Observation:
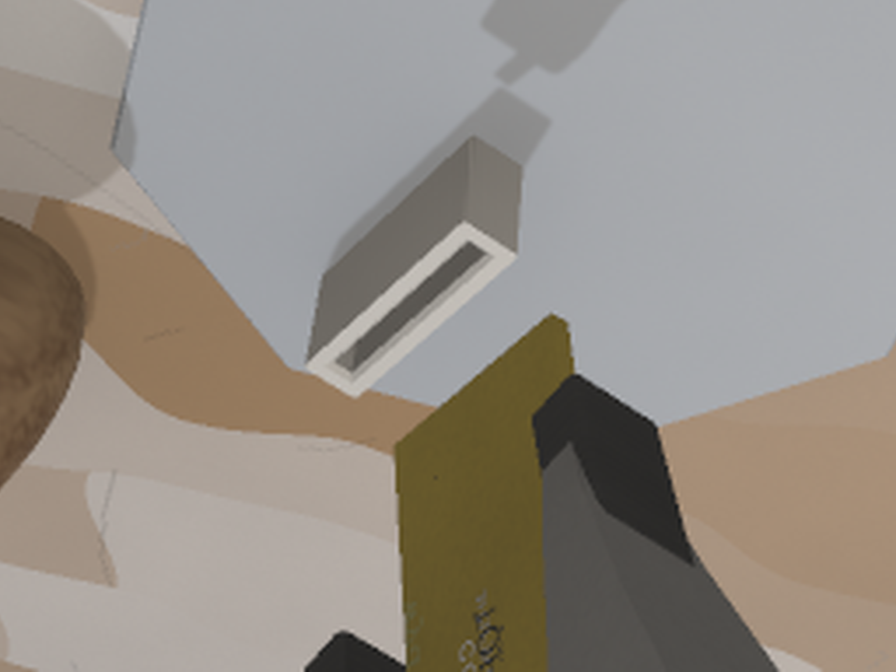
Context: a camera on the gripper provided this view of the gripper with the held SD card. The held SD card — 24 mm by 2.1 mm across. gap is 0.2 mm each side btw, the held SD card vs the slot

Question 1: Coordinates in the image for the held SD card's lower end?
x=477, y=383
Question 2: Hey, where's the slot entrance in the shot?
x=407, y=313
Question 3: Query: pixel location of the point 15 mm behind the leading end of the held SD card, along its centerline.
x=492, y=525
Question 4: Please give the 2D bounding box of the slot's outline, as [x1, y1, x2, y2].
[332, 245, 486, 377]
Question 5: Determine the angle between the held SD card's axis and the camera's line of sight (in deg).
54
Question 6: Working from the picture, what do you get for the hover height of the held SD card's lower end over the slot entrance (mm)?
21
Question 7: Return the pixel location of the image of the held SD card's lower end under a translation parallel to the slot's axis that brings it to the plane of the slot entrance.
x=491, y=227
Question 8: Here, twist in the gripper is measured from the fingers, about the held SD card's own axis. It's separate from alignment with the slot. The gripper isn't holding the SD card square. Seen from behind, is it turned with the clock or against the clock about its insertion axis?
It's turned against the clock.
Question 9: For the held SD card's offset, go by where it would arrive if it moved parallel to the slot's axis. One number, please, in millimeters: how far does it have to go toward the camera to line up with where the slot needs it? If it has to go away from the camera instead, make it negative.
-14 mm
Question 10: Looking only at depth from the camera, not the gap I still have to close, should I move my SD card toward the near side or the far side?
Toward the far side.
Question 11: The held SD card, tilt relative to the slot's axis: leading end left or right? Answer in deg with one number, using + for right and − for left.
-9
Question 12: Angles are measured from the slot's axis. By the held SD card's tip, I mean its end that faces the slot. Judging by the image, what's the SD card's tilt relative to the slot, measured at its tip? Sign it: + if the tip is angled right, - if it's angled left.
-9°
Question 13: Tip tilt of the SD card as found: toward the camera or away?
As found, the tip is tilted 6° toward the camera.
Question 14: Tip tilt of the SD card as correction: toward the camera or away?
As correction, the tip should be tilted 6° away from the camera.
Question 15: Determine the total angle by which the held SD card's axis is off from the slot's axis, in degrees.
11
